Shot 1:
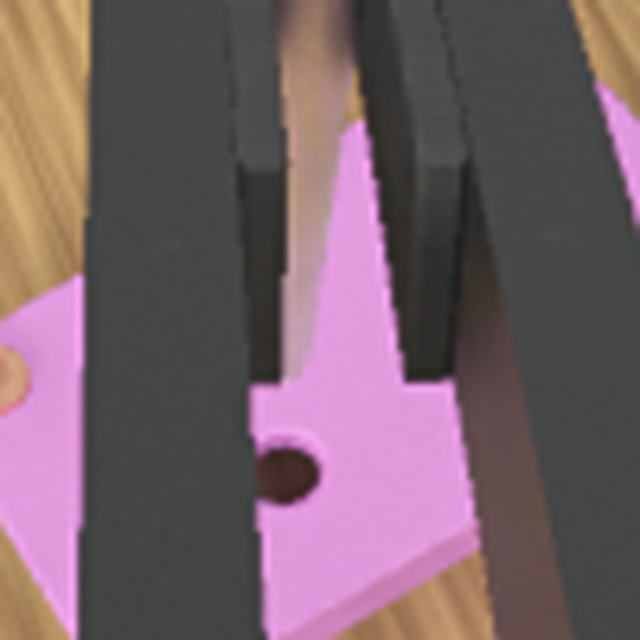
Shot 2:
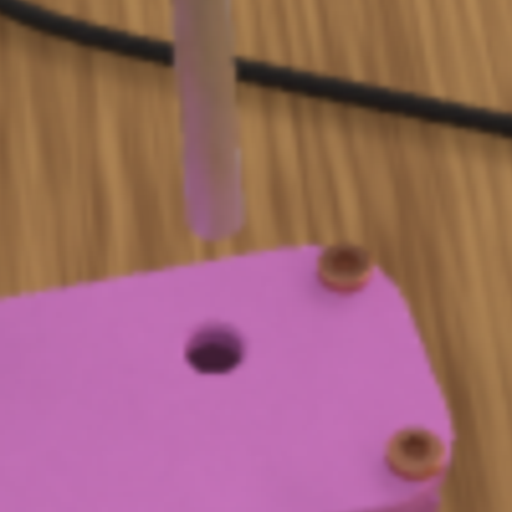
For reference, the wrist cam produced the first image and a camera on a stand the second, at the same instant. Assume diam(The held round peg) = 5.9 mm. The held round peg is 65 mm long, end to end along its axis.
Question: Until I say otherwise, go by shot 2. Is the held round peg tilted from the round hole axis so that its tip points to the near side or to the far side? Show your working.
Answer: If it were straight, the held round peg would be seen about 42° from end-on
It's seen about 45° from end-on
Its back end leans 45 - 42 = 3° to the far side, so its tip points to the near side
Answer: near side

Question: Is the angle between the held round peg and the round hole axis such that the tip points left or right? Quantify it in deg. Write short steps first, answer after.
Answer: Tip at (215, 223)
20 mm back along its center line: (205, 81)
If it were straight, that would be at (220, 89)
The difference has a component of 15.3 px left
At about 9.97 px/mm, that's 15.3 / 9.97 = 1.5 mm
Its back end leans asin(1.5 / 20) = 4° that way, so its tip points right
Answer: right, 4 degrees

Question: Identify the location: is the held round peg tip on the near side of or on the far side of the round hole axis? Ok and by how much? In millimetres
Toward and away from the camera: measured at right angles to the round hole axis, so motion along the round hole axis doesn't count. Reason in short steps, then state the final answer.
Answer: Shot 2: tip at (215, 223), round hole at (213, 348)
Shot 1: tip at (272, 351), round hole at (283, 467)
Let g be the gap along the axis, d the offset away from shot 2's camera, and s the offset to the right in shot 2
s ≈ -0.3 mm
In shot 2 it looks 13.1 mm out along the axis: 0.64 g + 0.77 d = 13.1
In shot 1 it looks 8.9 mm out along the axis: 0.37 g - 0.92 d - 0.15 s = 8.9
Solving: g = 21.6 mm, d = -0.9 mm
Answer: near side, 0.9 mm
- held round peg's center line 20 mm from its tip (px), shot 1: (285, 239)
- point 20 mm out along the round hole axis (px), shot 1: (272, 370)
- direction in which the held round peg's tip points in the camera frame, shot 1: [0.00, 0.55, 0.83]
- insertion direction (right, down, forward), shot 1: [0.09, 0.58, 0.81]
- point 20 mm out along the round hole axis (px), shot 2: (218, 227)
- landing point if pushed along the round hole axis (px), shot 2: (210, 353)
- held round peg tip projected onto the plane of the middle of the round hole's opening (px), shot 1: (284, 457)
